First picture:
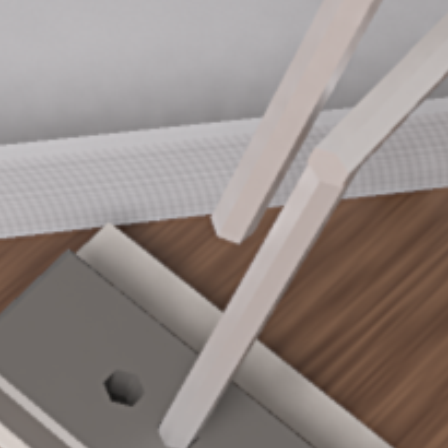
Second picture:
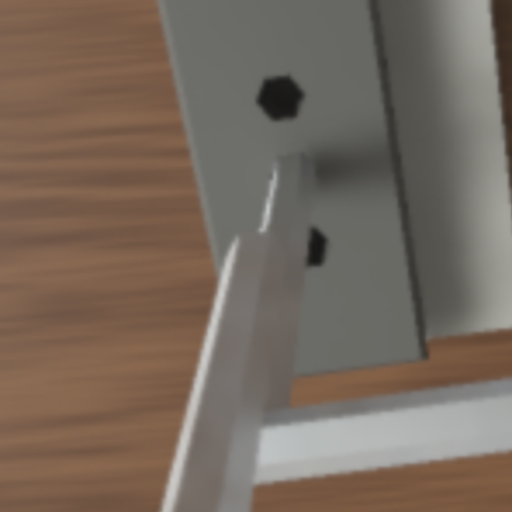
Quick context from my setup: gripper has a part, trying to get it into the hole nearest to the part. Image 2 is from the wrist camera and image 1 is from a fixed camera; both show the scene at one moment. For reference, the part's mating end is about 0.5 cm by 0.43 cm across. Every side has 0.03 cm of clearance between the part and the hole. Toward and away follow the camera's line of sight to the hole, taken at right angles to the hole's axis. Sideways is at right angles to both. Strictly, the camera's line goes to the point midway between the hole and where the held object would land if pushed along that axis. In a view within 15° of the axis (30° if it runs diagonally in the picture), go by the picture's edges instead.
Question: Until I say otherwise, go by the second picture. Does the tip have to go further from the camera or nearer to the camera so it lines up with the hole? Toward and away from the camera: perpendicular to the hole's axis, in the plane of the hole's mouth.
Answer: nearer

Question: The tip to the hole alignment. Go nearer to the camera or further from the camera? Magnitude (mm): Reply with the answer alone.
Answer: 2.1 mm nearer

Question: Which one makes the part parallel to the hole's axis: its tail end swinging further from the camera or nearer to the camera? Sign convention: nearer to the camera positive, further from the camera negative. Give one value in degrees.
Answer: -0.1

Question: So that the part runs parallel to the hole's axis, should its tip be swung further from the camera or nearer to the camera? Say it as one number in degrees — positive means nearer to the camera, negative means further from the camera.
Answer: 0.1

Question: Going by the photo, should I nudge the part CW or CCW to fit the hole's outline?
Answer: Nudge it 6.4° CCW.

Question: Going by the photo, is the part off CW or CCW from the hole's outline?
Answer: It's off 6.4° CW.
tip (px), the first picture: (231, 226)
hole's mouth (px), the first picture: (124, 387)
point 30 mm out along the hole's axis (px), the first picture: (187, 264)
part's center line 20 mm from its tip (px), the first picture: (287, 122)
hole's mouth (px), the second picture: (280, 98)
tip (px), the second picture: (257, 254)
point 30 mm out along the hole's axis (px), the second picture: (260, 185)
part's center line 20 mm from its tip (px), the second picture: (236, 359)
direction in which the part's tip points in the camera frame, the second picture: [-0.03, -0.44, 0.90]
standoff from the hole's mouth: 40.9 mm
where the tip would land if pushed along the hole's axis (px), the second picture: (285, 119)
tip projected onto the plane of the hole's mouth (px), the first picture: (138, 399)
